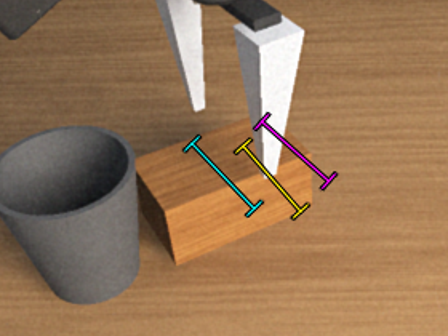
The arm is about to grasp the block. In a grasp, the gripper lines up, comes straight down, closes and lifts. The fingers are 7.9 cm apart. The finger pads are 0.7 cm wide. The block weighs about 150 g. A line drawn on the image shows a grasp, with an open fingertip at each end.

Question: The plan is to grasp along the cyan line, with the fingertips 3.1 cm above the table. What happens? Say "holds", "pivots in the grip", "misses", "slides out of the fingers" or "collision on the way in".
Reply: holds
